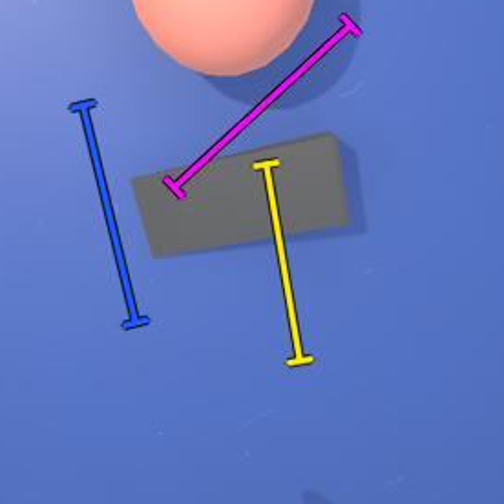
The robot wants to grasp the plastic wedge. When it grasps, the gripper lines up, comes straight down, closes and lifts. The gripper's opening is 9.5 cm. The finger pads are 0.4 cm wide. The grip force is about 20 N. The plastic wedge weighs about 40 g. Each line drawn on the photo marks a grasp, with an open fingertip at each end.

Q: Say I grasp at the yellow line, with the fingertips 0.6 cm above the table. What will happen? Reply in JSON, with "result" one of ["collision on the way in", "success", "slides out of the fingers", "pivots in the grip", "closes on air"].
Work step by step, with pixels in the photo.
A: Open fingertips: (266, 164) and (299, 360)
Way in: a finger hits the plastic wedge at (270, 156).
Answer: {"result": "collision on the way in"}
